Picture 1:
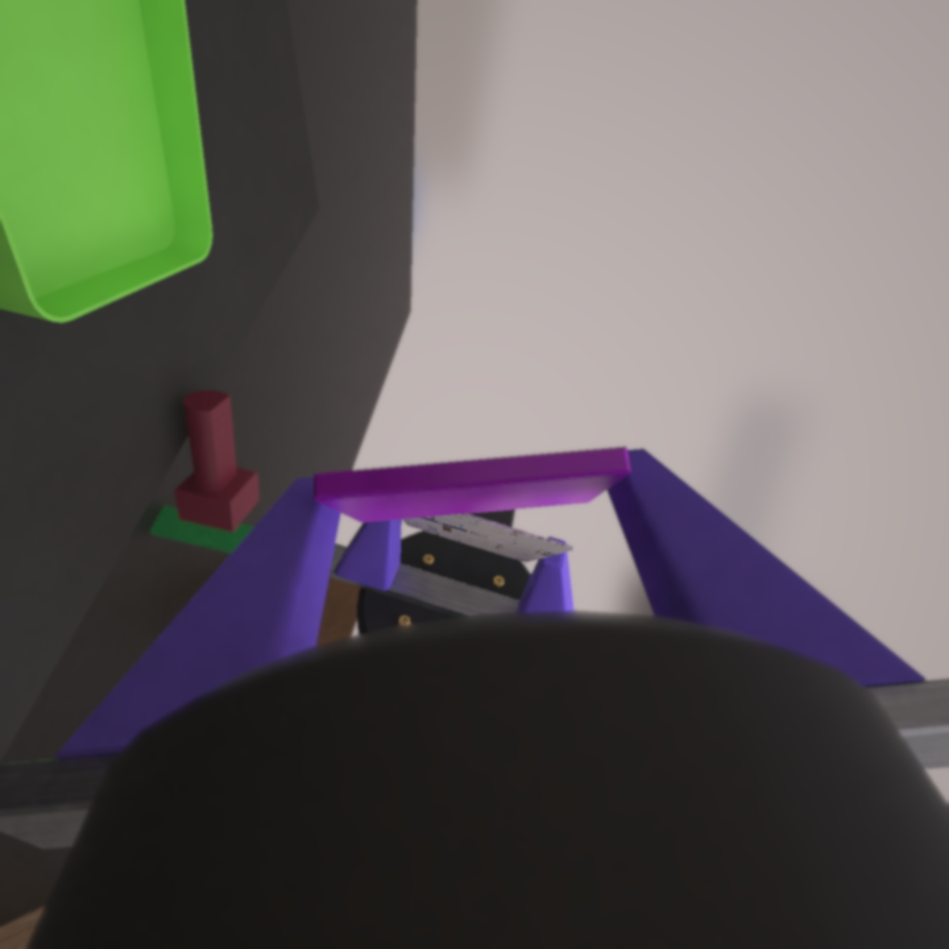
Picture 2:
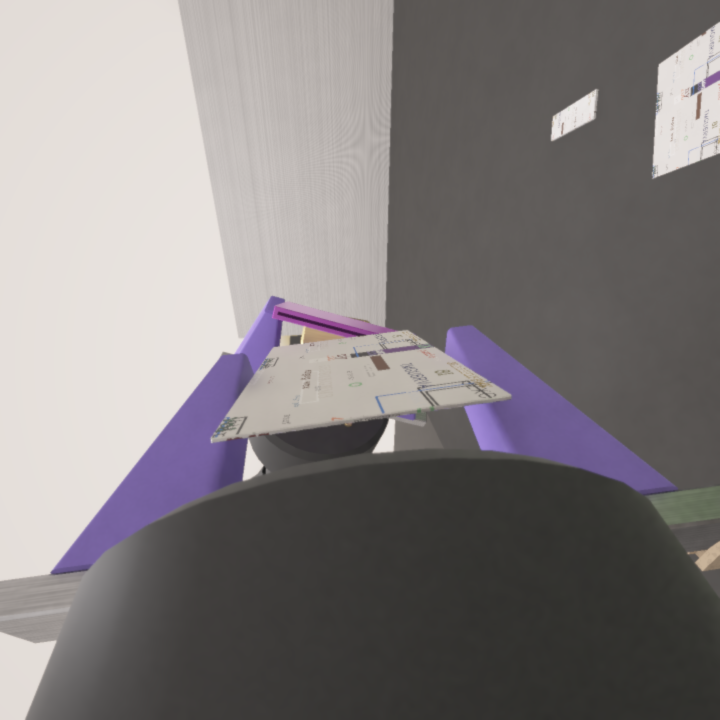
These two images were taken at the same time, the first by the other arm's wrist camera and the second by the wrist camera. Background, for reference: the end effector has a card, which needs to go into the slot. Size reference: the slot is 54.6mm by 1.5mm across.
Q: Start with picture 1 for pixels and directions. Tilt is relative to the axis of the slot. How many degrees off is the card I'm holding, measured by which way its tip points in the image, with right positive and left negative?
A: 3°

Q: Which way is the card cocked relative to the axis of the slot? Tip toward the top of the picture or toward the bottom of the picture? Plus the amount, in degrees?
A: 0°

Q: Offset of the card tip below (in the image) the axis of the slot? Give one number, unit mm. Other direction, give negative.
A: 3.3

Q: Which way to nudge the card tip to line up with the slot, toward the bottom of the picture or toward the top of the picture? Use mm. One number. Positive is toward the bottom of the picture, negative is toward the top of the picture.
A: -3.3

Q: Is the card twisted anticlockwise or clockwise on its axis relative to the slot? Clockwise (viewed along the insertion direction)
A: anticlockwise

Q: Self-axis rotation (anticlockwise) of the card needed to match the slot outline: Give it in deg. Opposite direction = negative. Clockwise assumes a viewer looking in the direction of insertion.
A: -22
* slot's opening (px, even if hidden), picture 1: [474, 503]
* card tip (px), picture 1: [475, 517]
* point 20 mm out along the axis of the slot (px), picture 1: [475, 513]
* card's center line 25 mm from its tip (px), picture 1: [471, 527]
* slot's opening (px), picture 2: [343, 330]
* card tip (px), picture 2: [341, 339]
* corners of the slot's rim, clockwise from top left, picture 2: [280, 311], [405, 345], [404, 348], [279, 315]
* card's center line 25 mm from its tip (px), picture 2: [345, 351]
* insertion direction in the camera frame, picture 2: [-0.05, -0.20, 0.98]
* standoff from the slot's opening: 3.7 mm
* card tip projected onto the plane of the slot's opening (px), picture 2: [341, 338]
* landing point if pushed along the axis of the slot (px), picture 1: [475, 516]

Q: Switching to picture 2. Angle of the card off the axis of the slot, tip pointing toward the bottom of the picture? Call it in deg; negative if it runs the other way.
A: -1

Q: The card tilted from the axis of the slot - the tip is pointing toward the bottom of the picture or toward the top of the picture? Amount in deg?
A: 1° up

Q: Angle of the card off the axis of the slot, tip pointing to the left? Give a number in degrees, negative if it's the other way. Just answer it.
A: 3

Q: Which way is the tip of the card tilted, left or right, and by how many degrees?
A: Left, 3 degrees
